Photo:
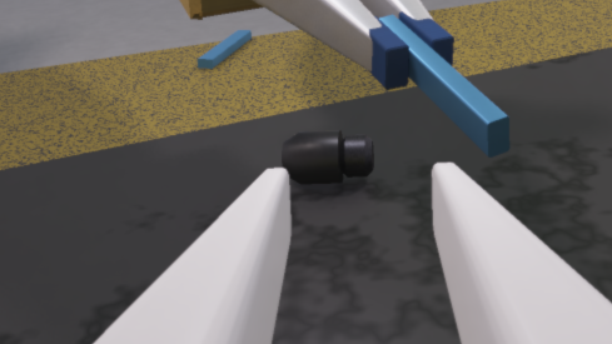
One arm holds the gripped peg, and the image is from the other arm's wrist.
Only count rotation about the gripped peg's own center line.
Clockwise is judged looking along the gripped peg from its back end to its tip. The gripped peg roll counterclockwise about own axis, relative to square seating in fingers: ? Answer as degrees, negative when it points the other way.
-7

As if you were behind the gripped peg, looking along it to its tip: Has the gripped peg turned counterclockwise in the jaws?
no
